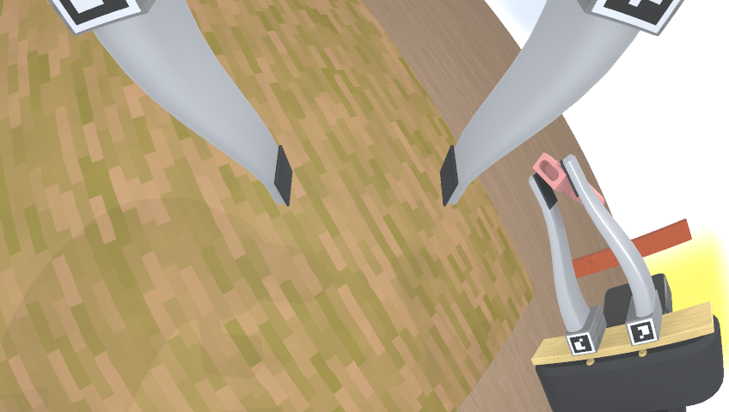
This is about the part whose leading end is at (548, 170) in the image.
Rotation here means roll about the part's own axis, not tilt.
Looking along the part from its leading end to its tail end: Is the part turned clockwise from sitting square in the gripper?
No

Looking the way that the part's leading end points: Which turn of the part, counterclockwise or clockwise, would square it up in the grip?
Counterclockwise

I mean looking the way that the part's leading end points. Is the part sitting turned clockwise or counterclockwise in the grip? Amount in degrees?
Clockwise, 27.7°
